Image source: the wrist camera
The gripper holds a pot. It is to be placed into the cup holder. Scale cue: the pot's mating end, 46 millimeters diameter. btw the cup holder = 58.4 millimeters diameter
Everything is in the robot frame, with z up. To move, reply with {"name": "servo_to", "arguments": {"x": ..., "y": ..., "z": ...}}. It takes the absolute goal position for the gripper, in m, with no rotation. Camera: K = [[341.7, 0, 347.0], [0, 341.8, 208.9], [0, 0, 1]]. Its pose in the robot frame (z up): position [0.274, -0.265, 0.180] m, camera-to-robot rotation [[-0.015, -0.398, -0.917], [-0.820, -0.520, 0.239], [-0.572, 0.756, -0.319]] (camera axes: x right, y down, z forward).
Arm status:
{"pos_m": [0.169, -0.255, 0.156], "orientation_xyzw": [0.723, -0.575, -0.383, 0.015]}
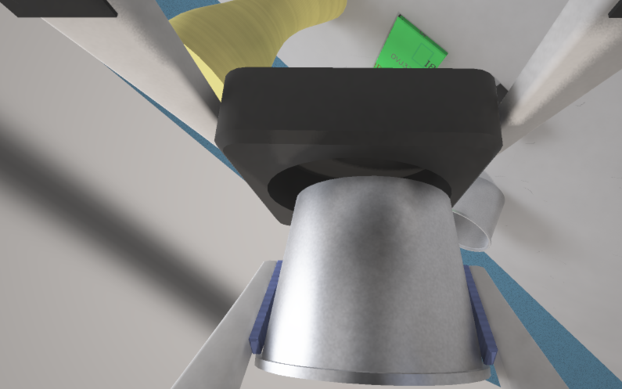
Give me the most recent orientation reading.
[0.723, -0.575, -0.383, 0.015]
